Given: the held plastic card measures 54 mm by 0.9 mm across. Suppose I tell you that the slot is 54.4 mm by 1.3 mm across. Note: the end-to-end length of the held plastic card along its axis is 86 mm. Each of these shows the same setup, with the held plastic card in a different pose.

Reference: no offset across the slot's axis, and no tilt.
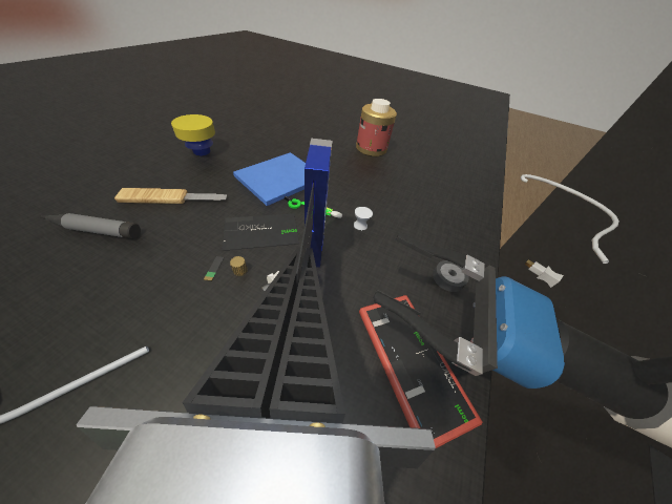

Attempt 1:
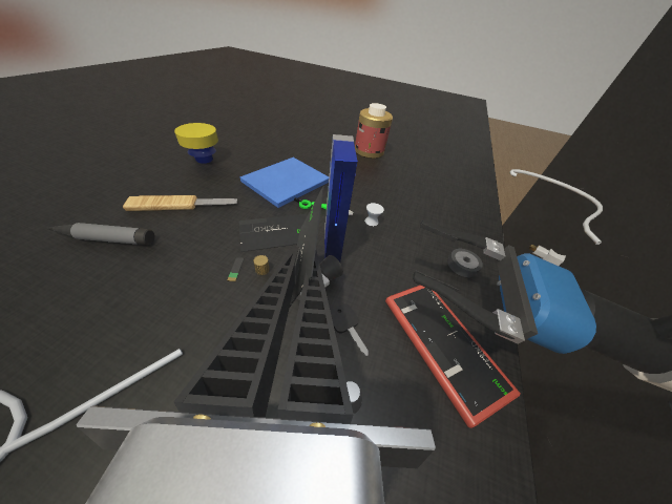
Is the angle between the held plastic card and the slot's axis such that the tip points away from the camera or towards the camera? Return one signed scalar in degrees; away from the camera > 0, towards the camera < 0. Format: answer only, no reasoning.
-2
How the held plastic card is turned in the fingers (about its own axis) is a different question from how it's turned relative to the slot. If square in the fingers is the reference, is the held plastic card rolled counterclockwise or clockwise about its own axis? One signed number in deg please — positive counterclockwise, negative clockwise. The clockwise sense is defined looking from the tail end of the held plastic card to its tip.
-20
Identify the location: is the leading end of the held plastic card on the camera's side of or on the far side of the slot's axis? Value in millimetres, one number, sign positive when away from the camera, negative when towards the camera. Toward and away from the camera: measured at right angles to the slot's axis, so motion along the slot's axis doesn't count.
1.0
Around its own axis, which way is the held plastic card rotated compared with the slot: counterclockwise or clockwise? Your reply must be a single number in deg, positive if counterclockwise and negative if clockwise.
-20
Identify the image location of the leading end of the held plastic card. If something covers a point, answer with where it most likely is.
(311, 209)

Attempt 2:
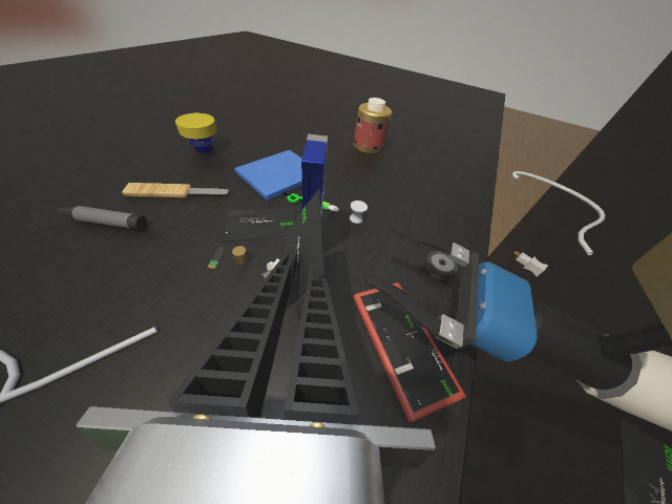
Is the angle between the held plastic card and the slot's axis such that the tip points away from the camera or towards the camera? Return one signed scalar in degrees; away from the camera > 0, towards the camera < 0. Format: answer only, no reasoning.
4
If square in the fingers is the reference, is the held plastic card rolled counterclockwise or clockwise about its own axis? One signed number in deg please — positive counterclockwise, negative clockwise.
-30
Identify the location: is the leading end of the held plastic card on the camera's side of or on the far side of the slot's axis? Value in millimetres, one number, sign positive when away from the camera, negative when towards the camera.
-1.4
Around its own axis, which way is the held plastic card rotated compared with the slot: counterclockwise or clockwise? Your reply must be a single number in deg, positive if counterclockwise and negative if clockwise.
-31
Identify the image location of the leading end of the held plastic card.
(301, 211)

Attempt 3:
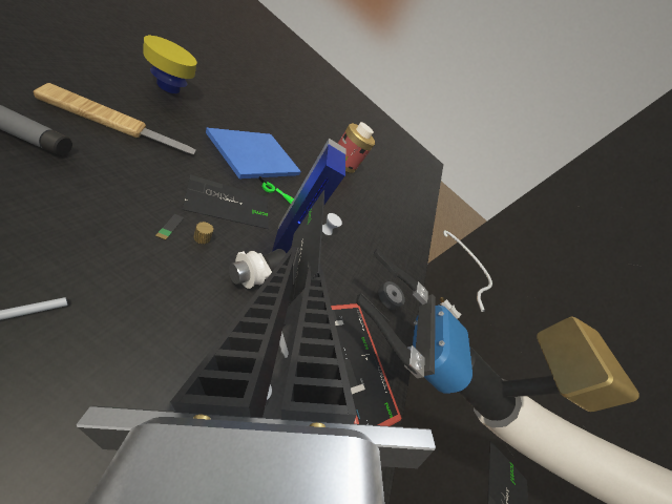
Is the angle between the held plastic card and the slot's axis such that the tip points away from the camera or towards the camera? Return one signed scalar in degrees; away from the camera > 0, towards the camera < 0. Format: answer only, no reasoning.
3
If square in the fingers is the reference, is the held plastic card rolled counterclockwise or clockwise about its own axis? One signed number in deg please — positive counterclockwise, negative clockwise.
-27
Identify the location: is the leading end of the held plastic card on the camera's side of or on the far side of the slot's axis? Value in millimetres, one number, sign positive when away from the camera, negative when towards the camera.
4.4
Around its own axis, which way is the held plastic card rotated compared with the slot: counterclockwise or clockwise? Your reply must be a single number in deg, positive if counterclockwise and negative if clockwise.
-1
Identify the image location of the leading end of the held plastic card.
(308, 213)

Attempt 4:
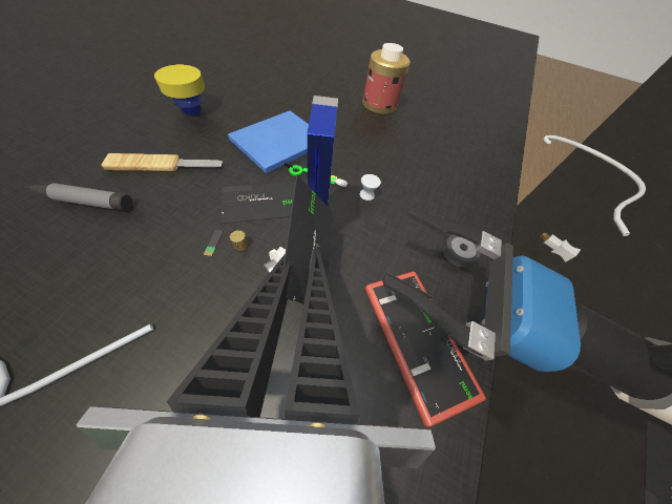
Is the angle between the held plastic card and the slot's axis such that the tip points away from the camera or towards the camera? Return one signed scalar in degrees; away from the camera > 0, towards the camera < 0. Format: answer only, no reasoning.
-11
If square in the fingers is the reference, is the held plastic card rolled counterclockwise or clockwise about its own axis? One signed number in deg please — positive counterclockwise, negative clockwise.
31
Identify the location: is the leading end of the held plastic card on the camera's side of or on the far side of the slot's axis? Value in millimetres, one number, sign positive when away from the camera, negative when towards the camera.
9.3
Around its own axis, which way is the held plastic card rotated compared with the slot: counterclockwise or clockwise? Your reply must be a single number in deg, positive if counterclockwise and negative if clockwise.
31
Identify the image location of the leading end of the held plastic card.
(316, 195)

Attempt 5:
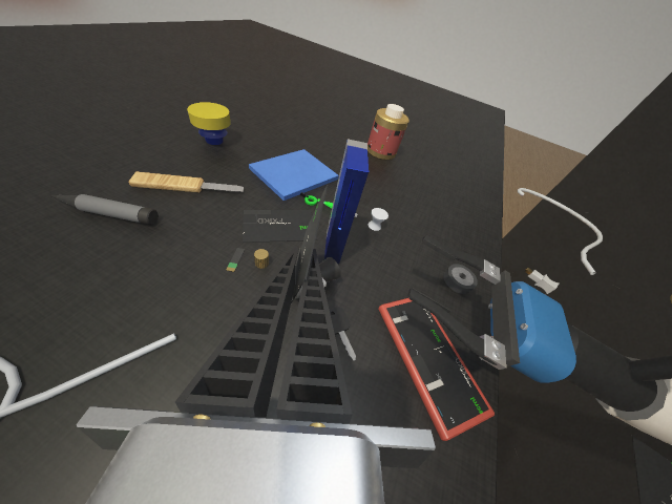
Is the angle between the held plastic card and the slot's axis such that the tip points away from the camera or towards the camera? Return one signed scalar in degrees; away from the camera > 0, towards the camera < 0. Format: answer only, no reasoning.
-2
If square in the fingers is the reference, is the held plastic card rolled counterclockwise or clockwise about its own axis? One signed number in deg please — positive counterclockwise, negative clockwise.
-17
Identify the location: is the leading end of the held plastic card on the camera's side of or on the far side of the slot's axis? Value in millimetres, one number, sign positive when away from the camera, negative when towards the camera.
-4.0
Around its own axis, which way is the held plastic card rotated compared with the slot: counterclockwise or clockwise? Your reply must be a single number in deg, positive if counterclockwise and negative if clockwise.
-12
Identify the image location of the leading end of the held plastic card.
(316, 208)

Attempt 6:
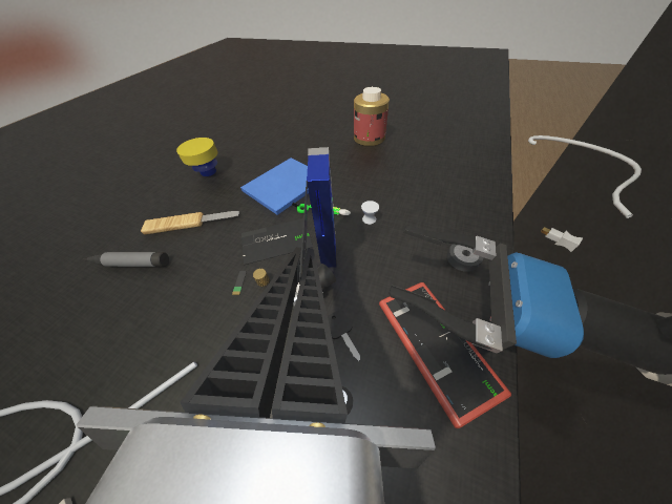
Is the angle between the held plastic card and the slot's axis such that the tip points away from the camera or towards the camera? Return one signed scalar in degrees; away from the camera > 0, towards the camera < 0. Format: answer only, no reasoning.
0
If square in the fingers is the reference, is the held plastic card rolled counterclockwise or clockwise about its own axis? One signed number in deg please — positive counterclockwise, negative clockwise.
0
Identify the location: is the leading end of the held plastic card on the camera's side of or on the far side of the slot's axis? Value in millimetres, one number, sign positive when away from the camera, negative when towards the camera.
-12.8
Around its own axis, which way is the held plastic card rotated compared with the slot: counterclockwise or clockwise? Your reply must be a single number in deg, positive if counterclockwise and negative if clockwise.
-9
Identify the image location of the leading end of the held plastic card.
(306, 207)

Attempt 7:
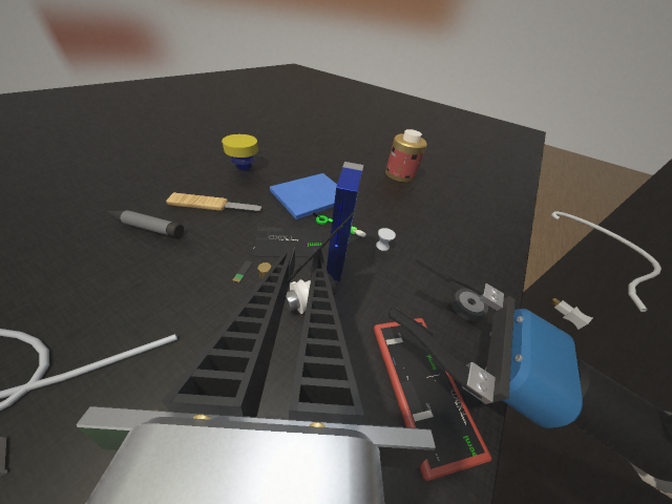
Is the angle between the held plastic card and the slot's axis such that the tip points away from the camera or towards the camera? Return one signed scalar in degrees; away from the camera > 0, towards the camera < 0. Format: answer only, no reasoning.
7
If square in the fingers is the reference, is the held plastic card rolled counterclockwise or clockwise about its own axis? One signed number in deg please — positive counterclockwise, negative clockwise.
-29
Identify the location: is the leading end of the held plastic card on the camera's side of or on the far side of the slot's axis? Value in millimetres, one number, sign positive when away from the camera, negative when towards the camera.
-6.6
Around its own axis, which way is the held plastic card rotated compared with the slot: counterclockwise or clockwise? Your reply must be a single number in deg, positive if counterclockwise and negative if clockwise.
-27
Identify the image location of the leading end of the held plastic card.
(340, 227)
